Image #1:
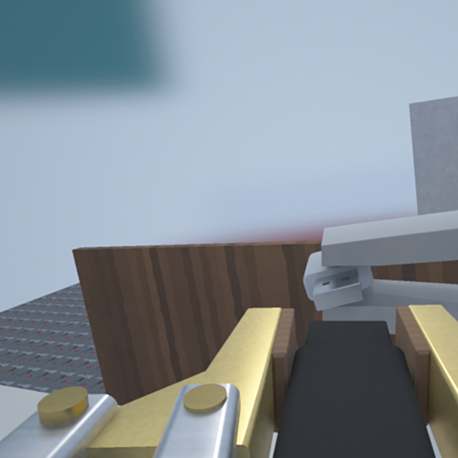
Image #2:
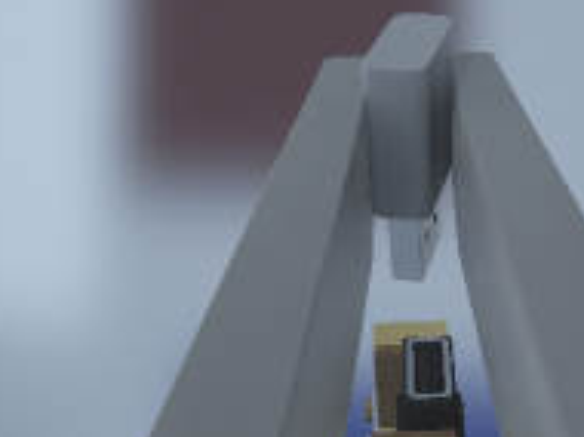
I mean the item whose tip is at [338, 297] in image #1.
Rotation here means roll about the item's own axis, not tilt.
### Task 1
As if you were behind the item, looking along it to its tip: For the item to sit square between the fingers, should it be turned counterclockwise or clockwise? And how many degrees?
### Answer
14.8 degrees counterclockwise

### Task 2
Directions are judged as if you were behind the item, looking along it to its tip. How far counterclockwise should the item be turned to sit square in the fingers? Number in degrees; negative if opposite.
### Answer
+14.8

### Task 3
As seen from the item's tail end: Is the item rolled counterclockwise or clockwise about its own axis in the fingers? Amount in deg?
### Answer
14.8 degrees clockwise

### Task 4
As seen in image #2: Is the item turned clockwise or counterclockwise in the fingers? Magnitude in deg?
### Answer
14.8 degrees clockwise

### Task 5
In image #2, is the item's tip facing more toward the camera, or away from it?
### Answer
Away
